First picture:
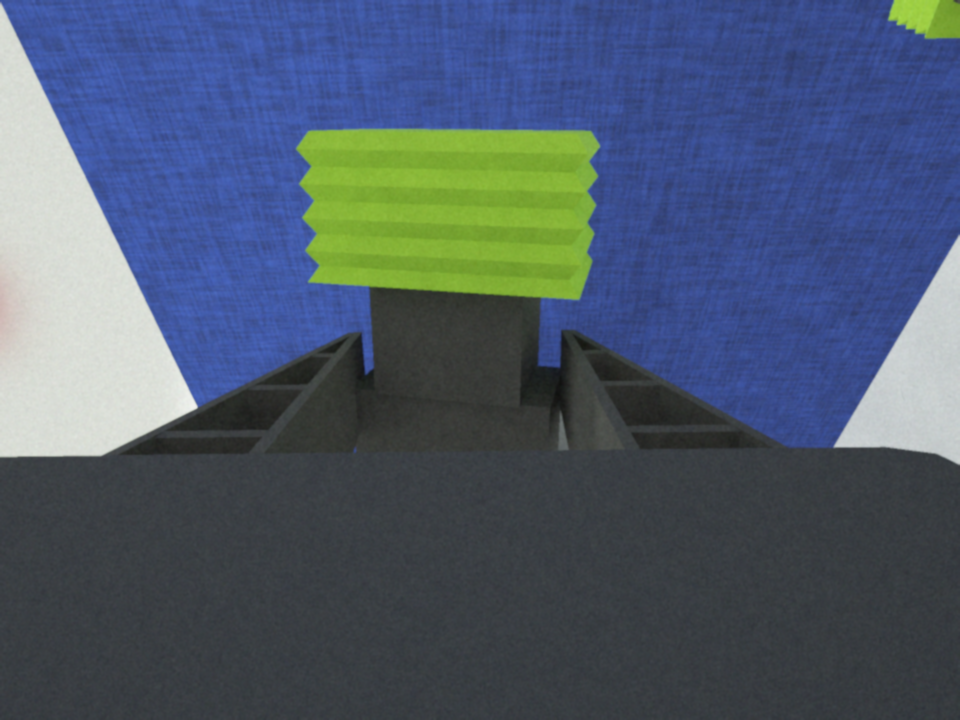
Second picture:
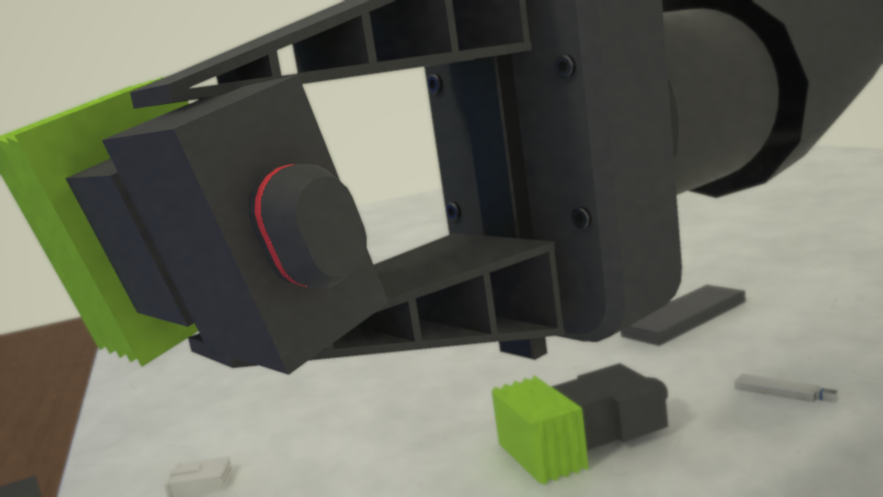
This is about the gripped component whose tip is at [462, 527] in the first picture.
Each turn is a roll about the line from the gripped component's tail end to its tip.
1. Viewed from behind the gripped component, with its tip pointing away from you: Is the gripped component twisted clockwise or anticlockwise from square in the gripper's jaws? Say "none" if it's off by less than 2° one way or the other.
clockwise

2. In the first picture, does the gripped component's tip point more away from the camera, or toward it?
away

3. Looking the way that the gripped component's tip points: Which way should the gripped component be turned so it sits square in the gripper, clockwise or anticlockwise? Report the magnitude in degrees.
anticlockwise, 13°
